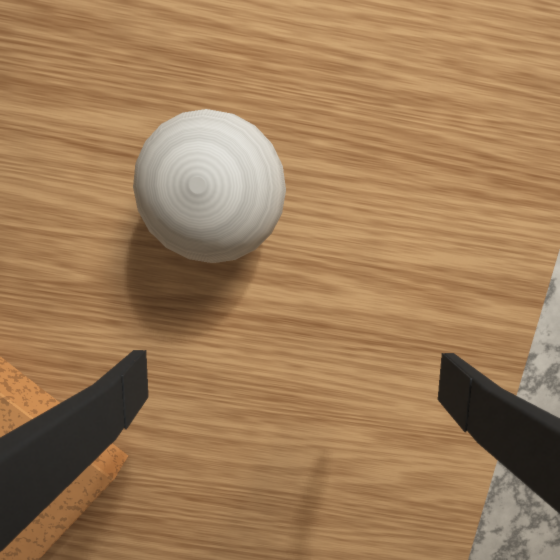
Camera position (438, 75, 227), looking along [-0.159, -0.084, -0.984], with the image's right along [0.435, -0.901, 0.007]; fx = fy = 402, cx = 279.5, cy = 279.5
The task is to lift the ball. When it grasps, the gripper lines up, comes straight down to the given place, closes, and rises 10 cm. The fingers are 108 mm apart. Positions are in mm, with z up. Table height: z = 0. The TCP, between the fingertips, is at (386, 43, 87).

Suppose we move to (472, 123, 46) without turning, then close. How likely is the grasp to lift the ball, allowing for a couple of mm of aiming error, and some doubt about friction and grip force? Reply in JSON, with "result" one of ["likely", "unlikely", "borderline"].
{"result": "unlikely"}

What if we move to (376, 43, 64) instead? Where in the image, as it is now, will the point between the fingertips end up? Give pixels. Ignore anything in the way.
(282, 371)

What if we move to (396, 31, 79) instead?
(332, 355)
